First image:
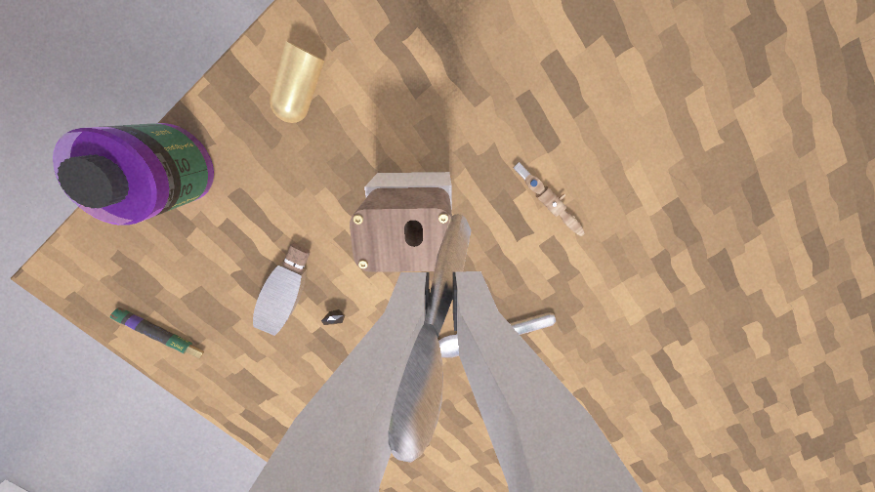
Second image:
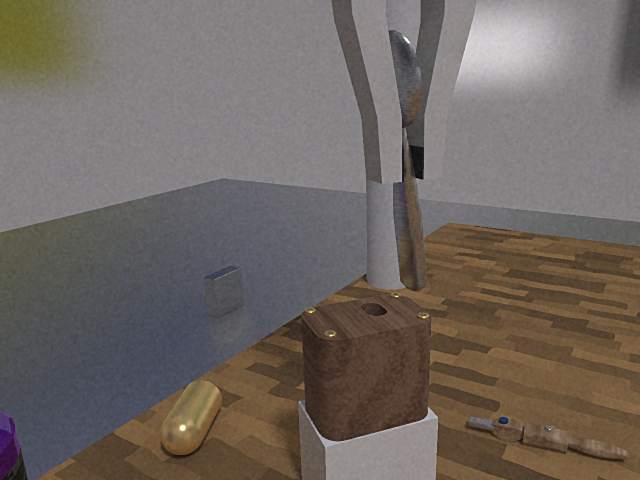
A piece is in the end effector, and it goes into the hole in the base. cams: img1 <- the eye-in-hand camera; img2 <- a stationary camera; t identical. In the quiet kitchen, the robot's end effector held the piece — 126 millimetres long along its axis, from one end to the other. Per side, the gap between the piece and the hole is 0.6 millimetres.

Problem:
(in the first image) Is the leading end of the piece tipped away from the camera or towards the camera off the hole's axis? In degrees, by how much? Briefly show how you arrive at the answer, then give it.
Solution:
If it were straight, the piece would be seen about 19° from end-on
It's seen about 26° from end-on
Its back end leans 26 - 19 = 7° away from the camera, so its leading end points towards the camera
Answer: 7° towards
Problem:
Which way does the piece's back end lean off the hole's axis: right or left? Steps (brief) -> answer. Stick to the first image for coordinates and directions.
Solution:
Leading end at [461, 223]
50 mm back along its center line: [447, 273]
If it were straight, that would be at [468, 262]
The difference has a component of 20.7 px left
At about 2.41 px/mm, that's 20.7 / 2.41 = 8.6 mm
Its back end leans asin(8.6 / 50) = 10° that way, so its leading end points right
Answer: left
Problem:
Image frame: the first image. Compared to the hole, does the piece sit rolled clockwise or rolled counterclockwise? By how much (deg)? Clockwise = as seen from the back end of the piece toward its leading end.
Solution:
24° counterclockwise
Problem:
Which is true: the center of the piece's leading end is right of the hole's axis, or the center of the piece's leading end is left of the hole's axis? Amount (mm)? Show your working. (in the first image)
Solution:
Leading end at [461, 223], hole at [413, 233]
Gap along the axis ≈ 4.3 mm
Pushed straight in, it lands at [460, 220]
Its miss has a component of 46.9 px right
Scale that way ≈ 1.78 px/mm
Offset = 46.9 / 1.78 = 26.3 mm
Answer: 26.3 mm right
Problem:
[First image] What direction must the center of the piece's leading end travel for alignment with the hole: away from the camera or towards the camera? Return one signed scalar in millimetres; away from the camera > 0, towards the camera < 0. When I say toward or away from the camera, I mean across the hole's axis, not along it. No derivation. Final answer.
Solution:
7.9
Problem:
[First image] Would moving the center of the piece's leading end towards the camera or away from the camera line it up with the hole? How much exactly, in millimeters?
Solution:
7.9 mm away
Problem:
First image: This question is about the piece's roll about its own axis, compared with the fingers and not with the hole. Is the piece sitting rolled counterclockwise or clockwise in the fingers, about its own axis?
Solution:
counterclockwise
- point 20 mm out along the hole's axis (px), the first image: [411, 247]
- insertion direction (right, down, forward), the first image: [0.00, -0.40, 0.92]
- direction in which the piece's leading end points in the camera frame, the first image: [0.17, -0.49, 0.85]
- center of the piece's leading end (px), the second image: [414, 287]
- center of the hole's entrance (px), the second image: [373, 309]
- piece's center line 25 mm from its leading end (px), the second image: [410, 245]
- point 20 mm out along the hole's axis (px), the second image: [373, 271]
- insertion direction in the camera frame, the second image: [0.03, 0.95, 0.31]
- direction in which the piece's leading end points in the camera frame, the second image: [0.16, 0.88, 0.45]
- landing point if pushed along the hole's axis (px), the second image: [414, 295]
